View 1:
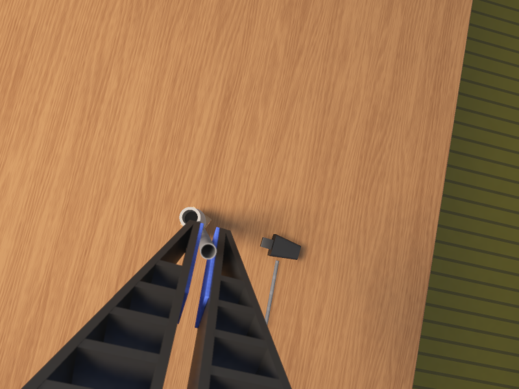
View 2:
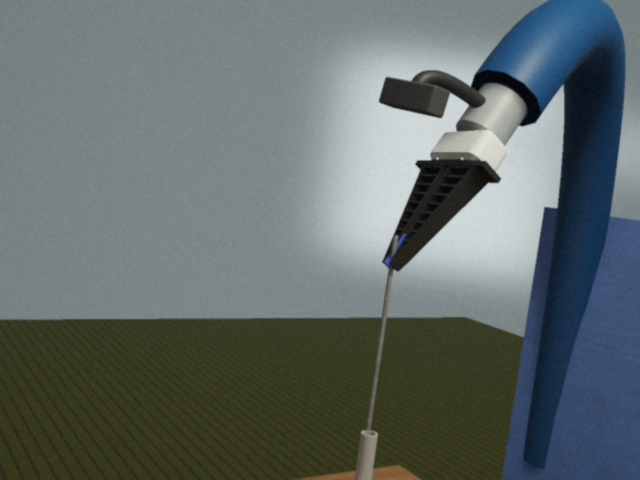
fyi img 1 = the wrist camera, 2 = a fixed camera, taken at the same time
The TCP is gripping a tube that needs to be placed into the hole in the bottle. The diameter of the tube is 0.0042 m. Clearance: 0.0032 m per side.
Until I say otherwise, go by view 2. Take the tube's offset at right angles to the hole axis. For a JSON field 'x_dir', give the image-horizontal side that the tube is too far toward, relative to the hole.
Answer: left
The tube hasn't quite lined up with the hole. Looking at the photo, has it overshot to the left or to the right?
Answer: It has overshot to the left.
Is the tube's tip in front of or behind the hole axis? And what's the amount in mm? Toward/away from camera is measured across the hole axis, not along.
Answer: Behind, 7 mm
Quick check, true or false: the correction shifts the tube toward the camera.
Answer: True
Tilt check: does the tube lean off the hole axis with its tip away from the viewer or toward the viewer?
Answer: Toward
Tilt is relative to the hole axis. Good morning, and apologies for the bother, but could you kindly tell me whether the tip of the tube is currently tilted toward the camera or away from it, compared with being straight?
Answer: Toward
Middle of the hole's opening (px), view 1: (189, 217)
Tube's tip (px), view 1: (198, 223)
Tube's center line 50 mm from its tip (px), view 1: (200, 227)
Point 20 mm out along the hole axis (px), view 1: (188, 216)
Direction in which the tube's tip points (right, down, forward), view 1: [-0.16, 0.03, 0.99]
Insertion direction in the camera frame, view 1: [-0.13, 0.09, 0.99]
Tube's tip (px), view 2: (367, 429)
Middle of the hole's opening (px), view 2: (369, 433)
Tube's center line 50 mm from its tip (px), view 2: (376, 372)
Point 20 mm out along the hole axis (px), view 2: (372, 410)
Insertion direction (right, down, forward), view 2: [-0.12, 0.99, 0.10]
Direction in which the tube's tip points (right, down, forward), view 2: [-0.14, 0.99, 0.03]
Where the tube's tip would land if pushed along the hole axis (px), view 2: (367, 430)
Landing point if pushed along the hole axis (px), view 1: (198, 223)
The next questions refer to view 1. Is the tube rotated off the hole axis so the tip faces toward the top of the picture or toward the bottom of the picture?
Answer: Up
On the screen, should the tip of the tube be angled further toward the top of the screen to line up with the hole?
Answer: No
